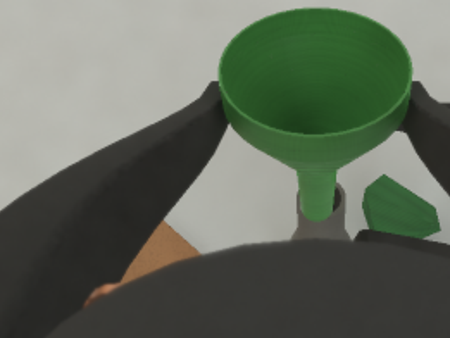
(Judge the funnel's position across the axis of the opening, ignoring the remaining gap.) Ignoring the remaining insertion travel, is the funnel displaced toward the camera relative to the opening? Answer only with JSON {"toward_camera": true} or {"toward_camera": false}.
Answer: {"toward_camera": true}
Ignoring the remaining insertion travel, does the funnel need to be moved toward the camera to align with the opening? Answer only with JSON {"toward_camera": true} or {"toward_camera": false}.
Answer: {"toward_camera": false}
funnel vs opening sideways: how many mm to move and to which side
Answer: 1.6 mm, right
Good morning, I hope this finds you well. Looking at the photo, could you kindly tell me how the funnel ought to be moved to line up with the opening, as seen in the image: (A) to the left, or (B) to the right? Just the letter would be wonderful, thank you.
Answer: B
